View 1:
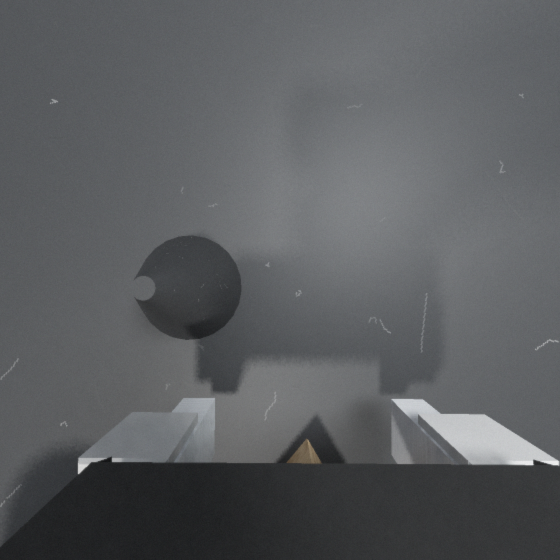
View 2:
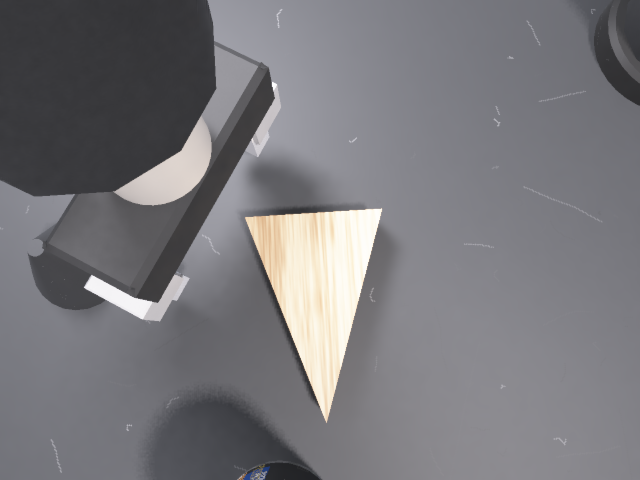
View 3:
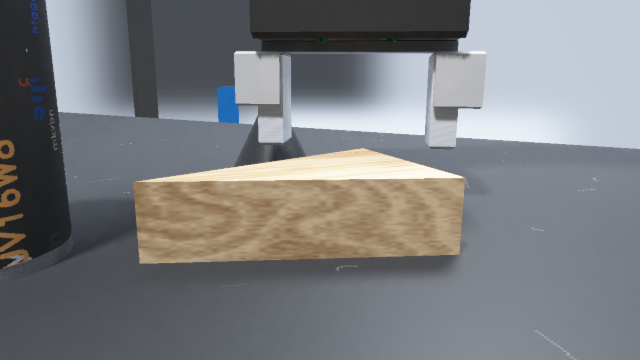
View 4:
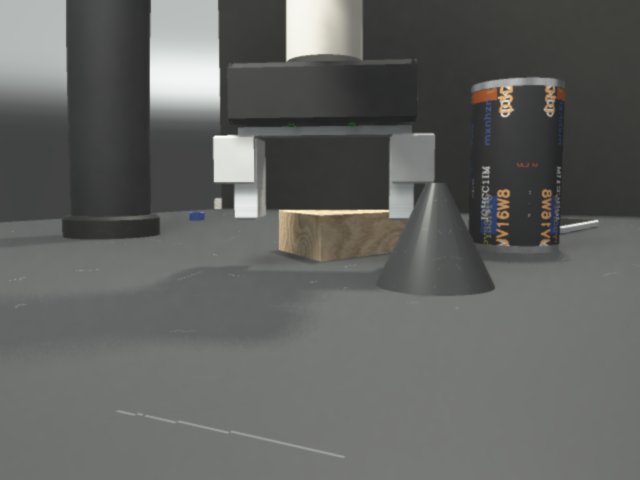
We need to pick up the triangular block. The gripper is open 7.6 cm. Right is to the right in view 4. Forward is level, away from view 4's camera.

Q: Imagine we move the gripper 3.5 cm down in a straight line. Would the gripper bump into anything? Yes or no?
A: Yes
